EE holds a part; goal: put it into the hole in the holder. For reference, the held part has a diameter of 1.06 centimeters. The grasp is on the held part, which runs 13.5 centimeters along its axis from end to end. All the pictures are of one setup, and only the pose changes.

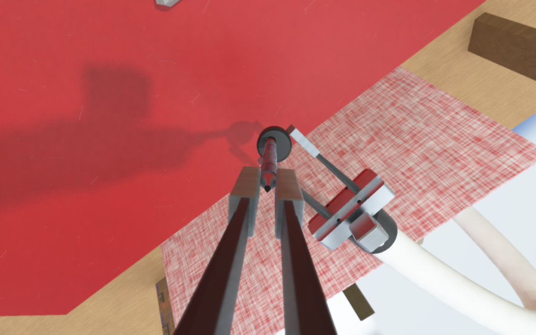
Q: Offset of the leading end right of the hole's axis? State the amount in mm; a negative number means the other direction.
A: 0.0
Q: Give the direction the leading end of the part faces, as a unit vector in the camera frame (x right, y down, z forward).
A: [0.02, -0.25, 0.97]

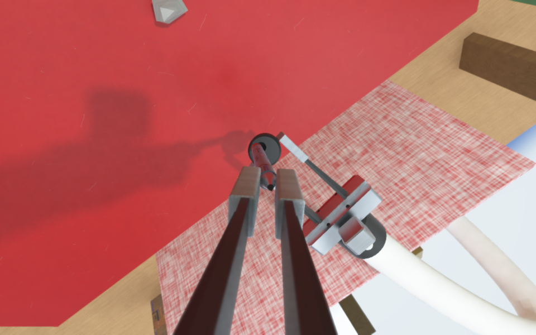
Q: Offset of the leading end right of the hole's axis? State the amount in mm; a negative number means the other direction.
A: -3.2
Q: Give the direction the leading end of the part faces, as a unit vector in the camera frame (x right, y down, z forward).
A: [-0.09, -0.21, 0.97]

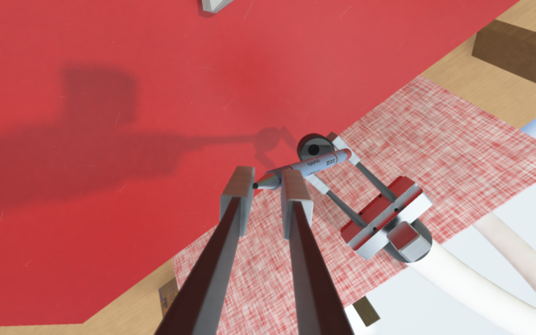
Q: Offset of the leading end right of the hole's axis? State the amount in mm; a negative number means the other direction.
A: 25.4
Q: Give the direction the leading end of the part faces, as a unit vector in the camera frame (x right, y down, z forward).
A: [0.58, -0.15, 0.80]

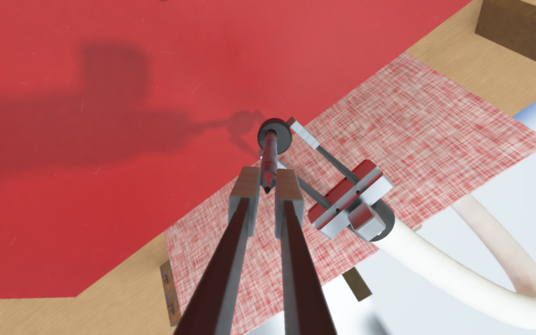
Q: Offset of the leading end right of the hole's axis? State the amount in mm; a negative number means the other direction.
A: 0.2
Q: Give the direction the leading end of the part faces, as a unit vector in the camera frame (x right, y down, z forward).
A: [0.02, -0.29, 0.96]
